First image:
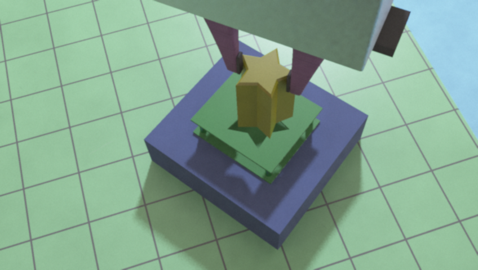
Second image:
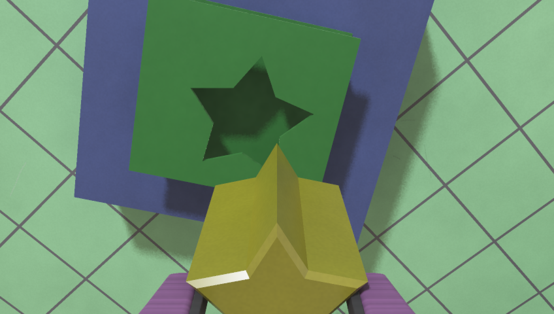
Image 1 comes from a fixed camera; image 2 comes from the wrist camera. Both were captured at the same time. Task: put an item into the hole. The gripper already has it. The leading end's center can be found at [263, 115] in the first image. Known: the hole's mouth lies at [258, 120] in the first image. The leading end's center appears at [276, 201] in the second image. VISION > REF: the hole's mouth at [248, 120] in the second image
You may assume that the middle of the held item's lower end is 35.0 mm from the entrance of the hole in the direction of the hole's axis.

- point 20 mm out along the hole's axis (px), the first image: [258, 105]
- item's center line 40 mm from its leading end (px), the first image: [264, 77]
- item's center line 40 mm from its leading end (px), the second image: [276, 287]
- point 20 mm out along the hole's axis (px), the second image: [245, 138]
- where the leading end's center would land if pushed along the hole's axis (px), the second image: [276, 158]
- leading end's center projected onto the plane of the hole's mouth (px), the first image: [263, 141]
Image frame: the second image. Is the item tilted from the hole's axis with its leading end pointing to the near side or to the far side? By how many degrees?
0°
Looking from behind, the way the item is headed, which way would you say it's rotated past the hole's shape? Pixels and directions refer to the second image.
Counterclockwise.
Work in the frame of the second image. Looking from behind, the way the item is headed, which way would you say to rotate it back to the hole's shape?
Clockwise.
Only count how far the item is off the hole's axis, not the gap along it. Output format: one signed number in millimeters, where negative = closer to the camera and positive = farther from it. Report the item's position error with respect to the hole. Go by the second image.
13.0
